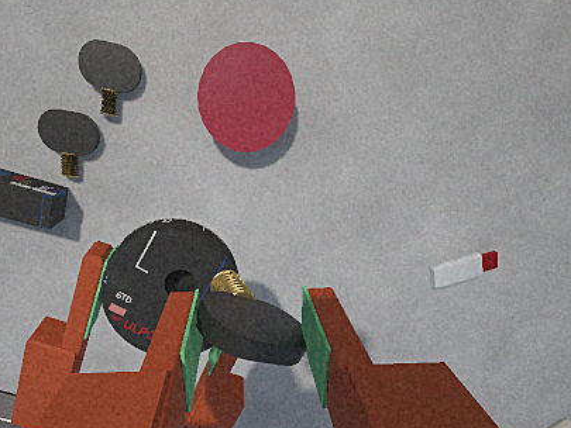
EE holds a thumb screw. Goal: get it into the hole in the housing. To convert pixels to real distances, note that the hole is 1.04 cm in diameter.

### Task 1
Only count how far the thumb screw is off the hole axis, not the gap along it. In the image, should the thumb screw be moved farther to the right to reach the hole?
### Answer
No
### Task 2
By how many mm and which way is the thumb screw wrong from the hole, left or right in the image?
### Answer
13.8 mm right
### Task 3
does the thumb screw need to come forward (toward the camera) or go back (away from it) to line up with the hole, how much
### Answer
back, 3.2 mm
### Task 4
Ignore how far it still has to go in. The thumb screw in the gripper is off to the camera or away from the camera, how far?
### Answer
To the camera, 3.2 mm.
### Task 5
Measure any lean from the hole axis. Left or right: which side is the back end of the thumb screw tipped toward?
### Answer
Right
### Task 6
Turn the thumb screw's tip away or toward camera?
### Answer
away
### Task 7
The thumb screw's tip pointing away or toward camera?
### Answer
toward
